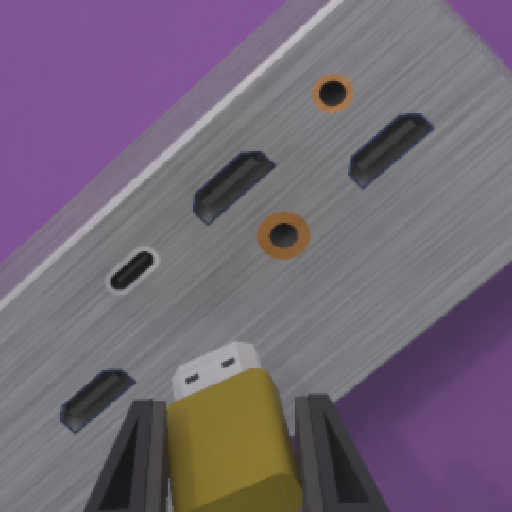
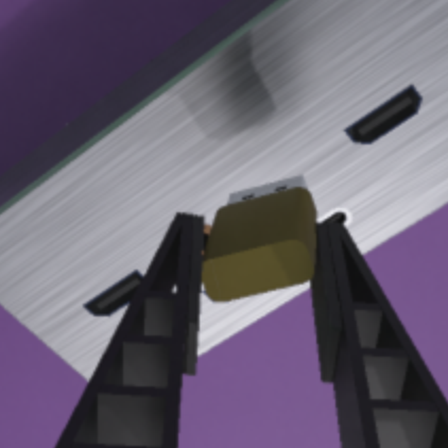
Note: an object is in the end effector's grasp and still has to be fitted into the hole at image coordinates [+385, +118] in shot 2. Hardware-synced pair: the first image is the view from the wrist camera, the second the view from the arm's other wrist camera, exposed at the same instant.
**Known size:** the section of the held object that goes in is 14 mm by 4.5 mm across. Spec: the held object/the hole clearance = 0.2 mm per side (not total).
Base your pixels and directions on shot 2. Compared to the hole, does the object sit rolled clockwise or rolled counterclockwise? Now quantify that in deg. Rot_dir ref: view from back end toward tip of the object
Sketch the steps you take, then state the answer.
Across its tip, its midline runs from (234, 203) to (306, 184)
Matched to the hole, that would run from (239, 214) to (300, 173)
So it's rolled about 20° clockwise
Final answer: 20° clockwise
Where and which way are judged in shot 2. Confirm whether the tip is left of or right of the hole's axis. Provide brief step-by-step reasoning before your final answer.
Tip at (270, 194), hole at (385, 118)
Gap along the axis ≈ 9.1 mm
Pushed straight in, it lands at (268, 170)
Its miss has a component of 124.6 px left
Scale that way ≈ 5.34 px/mm
Offset = 124.6 / 5.34 = 23.3 mm
Final answer: Left
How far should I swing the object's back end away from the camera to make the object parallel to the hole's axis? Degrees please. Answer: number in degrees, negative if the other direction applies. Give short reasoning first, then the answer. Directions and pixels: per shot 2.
Tip at (270, 194)
30 mm back along its center line: (256, 271)
If it were straight, that would be at (276, 292)
The difference has a component of 22.2 px closer to the camera
At about 5.26 px/mm, that's 22.2 / 5.26 = 4.2 mm
Its back end leans asin(4.2 / 30) = 8° that way, so its tip points farther from the camera
Final answer: 8
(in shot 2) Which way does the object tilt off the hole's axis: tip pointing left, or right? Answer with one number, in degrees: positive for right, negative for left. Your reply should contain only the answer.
5
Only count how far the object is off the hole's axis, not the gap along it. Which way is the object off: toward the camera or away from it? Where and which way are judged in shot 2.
Away from the camera, 6.3 mm.
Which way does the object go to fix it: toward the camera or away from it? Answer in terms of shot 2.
Toward the camera, 6.3 mm.
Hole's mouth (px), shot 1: (94, 398)
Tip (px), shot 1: (212, 362)
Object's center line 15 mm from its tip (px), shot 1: (225, 431)
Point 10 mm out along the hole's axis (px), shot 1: (87, 436)
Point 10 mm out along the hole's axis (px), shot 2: (393, 143)
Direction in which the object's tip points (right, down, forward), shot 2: [0.11, -0.41, 0.90]
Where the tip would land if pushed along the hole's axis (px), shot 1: (212, 330)
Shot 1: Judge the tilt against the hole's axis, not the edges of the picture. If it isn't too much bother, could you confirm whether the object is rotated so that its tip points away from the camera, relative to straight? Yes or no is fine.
No
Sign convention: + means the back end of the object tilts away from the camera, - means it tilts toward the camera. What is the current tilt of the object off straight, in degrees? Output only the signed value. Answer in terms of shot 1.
+6
